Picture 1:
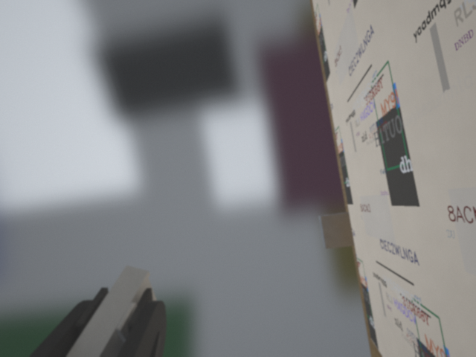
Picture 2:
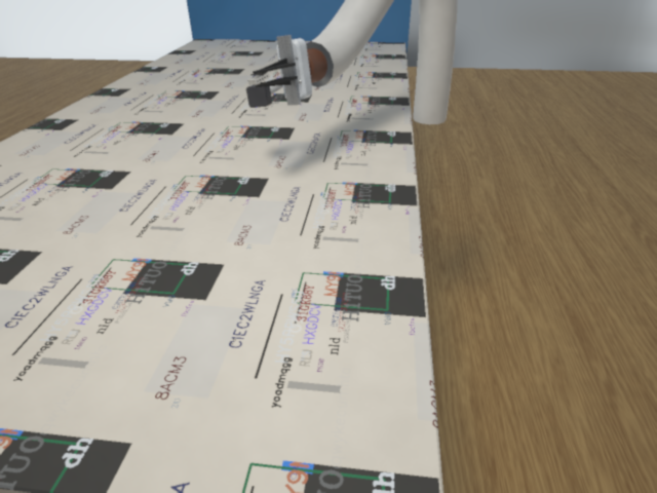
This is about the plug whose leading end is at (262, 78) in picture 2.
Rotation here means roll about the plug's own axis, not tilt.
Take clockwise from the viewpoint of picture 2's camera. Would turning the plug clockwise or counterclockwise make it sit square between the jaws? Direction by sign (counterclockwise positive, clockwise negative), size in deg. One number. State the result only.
-15.0

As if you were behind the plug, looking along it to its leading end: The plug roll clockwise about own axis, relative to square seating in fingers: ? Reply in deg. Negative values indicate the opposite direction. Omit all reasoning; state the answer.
15.0
